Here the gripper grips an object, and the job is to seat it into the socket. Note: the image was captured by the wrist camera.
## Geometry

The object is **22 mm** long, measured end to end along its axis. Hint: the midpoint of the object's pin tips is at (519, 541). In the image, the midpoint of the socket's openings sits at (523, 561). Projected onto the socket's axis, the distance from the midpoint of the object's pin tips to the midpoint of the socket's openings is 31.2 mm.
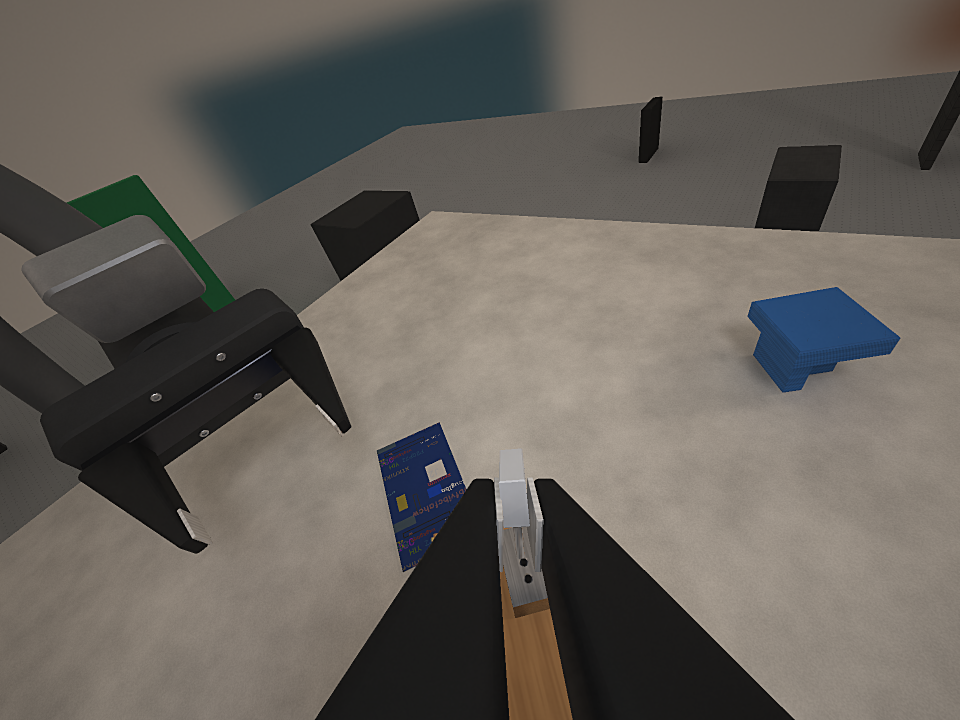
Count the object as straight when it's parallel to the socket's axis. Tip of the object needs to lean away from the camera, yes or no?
Yes

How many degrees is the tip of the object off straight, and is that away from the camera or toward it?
29°, toward the camera

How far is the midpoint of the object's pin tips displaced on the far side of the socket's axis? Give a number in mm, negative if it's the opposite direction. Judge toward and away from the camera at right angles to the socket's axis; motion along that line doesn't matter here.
-7

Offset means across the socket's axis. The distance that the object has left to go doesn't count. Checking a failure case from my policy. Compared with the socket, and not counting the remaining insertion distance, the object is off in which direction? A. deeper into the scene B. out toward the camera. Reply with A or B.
B

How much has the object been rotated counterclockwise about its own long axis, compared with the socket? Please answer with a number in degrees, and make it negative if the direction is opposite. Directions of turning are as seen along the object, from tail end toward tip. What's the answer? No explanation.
-11

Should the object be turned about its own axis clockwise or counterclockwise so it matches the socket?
Counterclockwise

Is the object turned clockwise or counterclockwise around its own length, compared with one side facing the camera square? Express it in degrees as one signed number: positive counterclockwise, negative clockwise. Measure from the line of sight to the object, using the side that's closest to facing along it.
-2
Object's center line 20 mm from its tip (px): (512, 471)
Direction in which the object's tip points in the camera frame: [0.12, 0.97, 0.22]
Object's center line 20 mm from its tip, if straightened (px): (515, 503)
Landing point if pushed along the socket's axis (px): (524, 584)
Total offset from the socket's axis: 7 mm
